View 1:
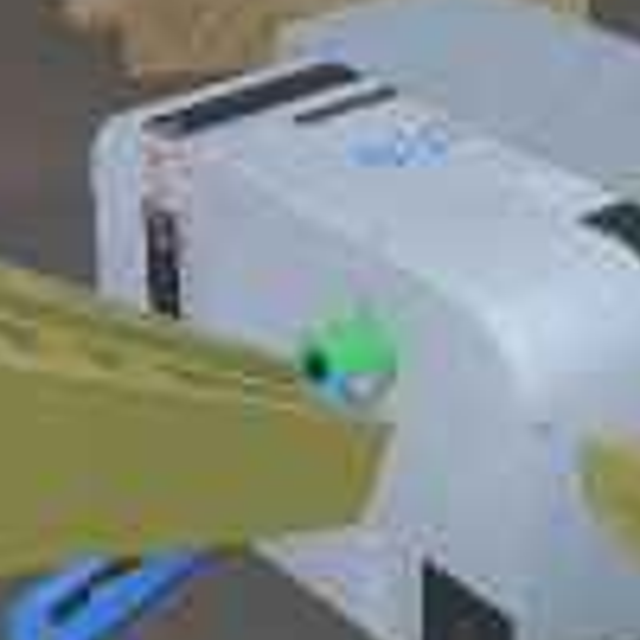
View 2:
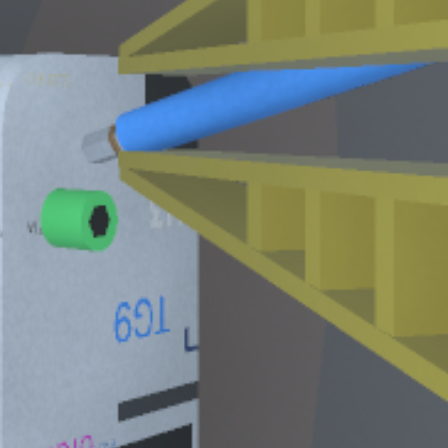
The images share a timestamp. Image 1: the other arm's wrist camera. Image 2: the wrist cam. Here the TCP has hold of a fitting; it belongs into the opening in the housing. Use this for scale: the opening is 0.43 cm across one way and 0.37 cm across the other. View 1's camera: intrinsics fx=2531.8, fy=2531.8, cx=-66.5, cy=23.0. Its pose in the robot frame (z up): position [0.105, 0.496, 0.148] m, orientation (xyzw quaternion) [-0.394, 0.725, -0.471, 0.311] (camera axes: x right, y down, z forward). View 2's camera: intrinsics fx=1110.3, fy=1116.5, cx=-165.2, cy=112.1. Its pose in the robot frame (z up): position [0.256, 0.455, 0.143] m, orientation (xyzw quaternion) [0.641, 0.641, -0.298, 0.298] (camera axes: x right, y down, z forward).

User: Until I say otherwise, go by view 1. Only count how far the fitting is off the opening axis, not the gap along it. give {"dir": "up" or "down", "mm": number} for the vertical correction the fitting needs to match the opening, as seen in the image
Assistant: {"dir": "up", "mm": 2.5}

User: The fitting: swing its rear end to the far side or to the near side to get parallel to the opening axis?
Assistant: far side

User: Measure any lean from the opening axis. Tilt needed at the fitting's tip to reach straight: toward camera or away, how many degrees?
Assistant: Toward, 13.4°

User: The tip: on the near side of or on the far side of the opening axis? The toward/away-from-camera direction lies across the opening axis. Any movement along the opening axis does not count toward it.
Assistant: near side

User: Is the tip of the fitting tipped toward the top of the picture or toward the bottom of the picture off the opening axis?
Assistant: up

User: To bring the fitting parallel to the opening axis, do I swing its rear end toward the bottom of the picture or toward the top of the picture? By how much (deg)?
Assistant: up, 11.2°
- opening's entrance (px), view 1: [318, 372]
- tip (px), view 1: [369, 383]
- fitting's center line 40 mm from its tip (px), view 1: [78, 608]
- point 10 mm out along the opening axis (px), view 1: [228, 406]
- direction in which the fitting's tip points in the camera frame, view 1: [0.68, -0.34, 0.65]
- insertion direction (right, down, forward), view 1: [0.86, -0.25, 0.44]
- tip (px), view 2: [90, 149]
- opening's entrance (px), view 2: [99, 221]
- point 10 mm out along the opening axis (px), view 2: [171, 227]
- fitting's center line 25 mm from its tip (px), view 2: [284, 82]
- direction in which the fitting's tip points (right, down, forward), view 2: [-0.63, 0.30, 0.71]
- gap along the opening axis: 1.1 mm
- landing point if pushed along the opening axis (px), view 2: [83, 149]
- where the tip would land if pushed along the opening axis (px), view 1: [378, 380]

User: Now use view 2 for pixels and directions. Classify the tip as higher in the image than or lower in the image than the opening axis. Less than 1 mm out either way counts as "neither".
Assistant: higher

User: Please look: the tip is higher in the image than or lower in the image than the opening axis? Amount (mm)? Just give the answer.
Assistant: higher, 8.4 mm
